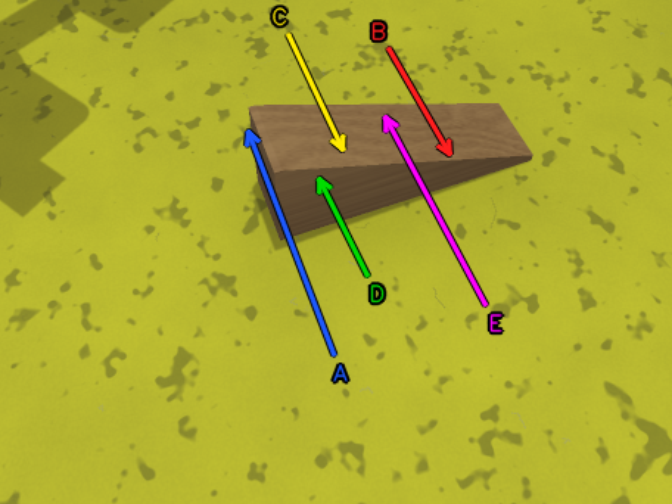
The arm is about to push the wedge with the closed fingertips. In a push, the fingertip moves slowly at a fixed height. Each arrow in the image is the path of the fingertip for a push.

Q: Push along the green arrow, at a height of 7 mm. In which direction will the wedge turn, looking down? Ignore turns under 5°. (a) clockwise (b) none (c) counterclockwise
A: a
